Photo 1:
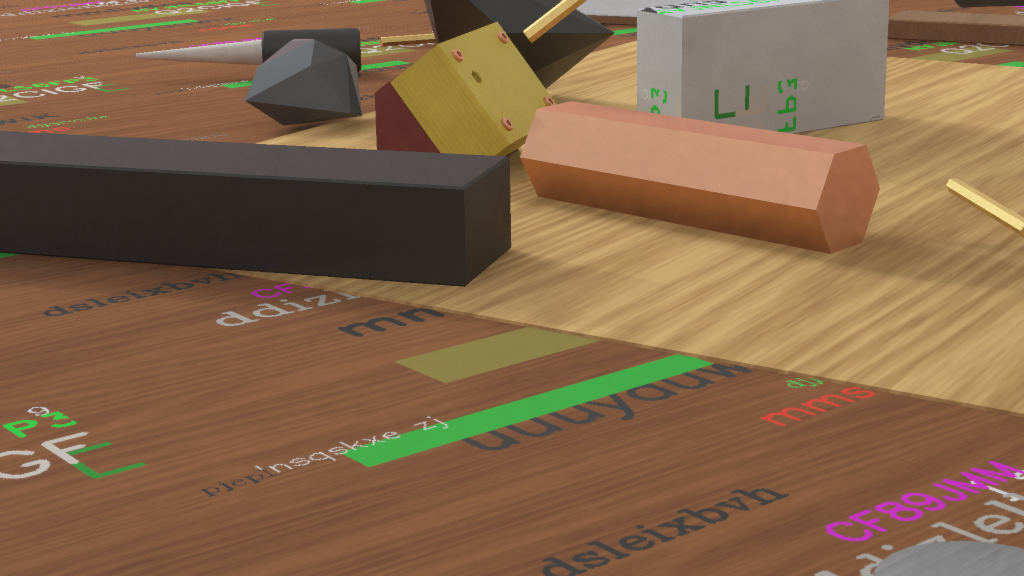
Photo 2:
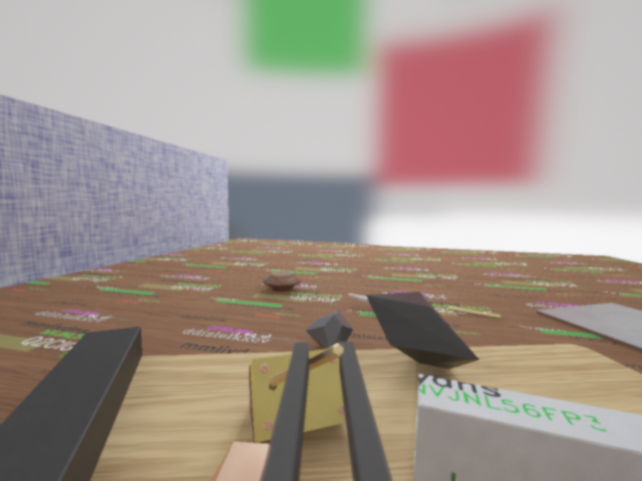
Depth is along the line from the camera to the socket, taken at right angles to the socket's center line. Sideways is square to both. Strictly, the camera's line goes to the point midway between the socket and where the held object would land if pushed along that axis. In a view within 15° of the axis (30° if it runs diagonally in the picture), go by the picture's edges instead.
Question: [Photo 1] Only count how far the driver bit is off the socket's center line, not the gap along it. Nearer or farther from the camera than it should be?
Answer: nearer

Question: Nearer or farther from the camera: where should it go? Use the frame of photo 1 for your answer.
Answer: farther

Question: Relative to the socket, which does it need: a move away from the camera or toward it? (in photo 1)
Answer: away

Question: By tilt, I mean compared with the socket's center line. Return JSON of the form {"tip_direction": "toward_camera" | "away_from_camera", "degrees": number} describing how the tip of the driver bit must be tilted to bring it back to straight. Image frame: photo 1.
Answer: {"tip_direction": "away_from_camera", "degrees": 16}
